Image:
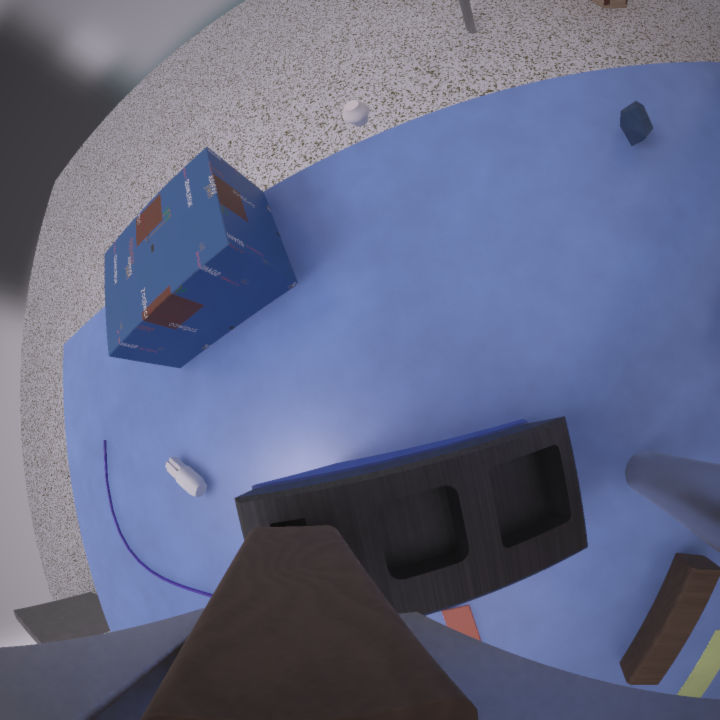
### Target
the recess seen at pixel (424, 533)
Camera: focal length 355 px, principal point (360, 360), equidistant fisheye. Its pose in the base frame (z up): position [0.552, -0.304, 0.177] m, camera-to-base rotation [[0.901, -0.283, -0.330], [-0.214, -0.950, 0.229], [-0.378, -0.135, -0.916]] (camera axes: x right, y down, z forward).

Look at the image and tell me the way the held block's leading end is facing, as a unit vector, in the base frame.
[-0.56, 0.00, -0.83]
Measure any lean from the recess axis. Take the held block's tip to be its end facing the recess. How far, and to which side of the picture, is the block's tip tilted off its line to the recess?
7° to the left
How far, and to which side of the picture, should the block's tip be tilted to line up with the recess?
7° to the right
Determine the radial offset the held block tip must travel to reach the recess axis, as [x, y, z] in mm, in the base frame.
[31.8, -0.9, -16.2]
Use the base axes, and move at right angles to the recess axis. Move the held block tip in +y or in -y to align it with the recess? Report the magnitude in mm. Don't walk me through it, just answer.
-y, 1 mm
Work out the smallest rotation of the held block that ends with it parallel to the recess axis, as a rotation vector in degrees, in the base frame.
[0, -7, 0]
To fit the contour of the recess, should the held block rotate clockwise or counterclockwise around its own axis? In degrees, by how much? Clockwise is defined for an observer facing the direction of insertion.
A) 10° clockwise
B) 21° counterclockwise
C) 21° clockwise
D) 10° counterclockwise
D
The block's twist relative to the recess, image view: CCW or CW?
CW
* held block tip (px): (296, 570)
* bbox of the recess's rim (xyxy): [372, 482, 471, 582]
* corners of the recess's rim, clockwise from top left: (372, 504), (455, 482), (471, 558), (390, 582)
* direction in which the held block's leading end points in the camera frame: [-0.19, 0.27, 0.94]
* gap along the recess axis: 10 mm
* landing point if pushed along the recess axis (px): (299, 558)
